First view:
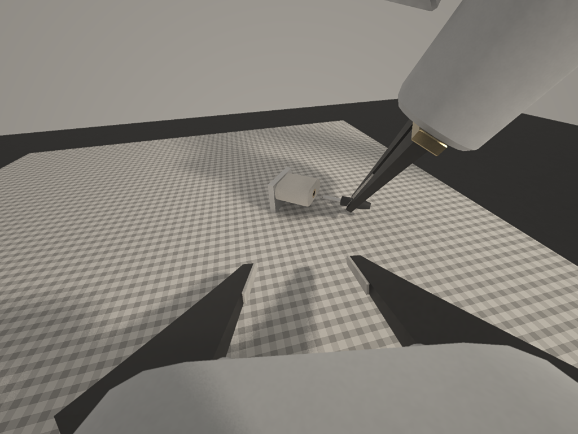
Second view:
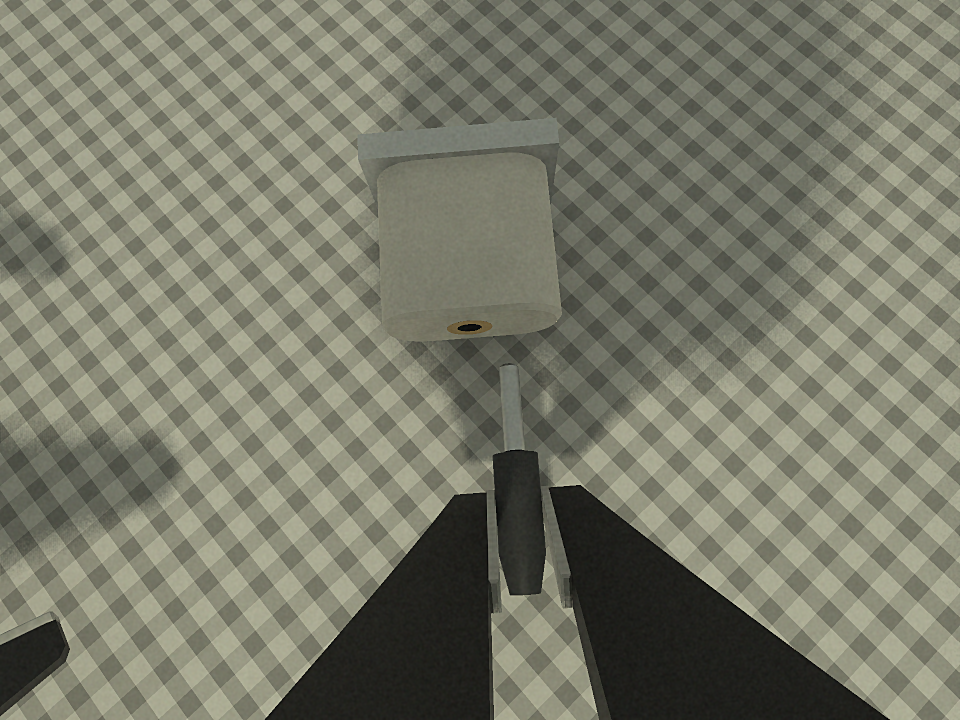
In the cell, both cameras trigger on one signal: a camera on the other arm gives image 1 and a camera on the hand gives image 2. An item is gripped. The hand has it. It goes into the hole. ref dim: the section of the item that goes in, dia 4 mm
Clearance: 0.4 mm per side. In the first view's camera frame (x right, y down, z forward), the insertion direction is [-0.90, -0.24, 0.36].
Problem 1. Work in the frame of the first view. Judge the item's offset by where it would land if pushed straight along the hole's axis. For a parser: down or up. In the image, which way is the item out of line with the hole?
down
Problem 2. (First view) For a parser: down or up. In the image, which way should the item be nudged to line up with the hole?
up
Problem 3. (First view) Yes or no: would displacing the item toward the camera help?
Yes
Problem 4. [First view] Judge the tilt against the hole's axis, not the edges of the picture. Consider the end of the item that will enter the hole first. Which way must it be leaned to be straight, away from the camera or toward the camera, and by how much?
Toward the camera, 2°
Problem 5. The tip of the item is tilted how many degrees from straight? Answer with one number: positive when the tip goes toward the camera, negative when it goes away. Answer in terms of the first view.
-2°
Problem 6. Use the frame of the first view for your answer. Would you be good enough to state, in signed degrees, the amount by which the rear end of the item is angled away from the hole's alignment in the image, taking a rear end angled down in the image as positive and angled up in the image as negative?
-2°
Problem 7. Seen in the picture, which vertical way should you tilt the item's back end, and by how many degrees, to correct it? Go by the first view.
Down, 2°
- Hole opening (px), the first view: (314, 193)
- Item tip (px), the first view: (322, 197)
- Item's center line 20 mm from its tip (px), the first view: (343, 201)
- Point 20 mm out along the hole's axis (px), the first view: (335, 197)
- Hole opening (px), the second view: (469, 327)
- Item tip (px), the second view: (508, 365)
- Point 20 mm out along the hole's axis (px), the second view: (476, 430)
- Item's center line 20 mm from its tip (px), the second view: (515, 464)
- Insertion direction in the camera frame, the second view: [-0.07, -0.97, 0.25]
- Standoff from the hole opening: 6.4 mm
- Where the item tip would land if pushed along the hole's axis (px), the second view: (505, 334)
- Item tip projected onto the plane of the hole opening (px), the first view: (316, 195)
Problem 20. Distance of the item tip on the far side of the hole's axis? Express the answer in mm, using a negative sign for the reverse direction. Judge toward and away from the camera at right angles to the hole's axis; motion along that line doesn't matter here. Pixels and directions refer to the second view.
6.8
